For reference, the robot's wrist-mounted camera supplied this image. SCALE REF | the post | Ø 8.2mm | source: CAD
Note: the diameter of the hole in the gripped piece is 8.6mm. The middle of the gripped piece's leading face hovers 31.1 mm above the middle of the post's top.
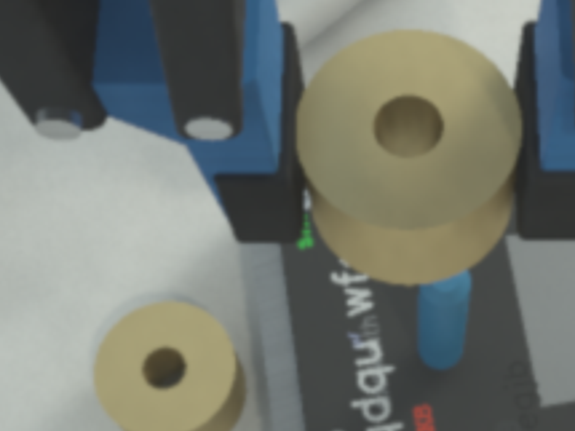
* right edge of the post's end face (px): (459, 278)
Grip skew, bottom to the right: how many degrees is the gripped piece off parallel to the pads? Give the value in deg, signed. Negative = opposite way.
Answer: 1.1
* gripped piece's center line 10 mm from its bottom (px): (409, 156)
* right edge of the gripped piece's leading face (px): (513, 192)
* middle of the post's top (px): (445, 278)
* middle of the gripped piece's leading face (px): (411, 190)
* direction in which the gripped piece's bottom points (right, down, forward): [0.01, 0.38, 0.93]
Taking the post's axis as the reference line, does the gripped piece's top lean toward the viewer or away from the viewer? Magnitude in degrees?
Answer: 1.1° away
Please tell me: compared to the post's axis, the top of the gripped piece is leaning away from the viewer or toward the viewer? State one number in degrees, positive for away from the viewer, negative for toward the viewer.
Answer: 1.1
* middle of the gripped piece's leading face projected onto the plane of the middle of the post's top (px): (412, 271)
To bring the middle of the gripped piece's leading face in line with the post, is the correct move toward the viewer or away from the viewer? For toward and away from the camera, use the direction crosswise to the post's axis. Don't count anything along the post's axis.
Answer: toward
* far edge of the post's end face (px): (445, 264)
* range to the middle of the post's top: 19.5 cm
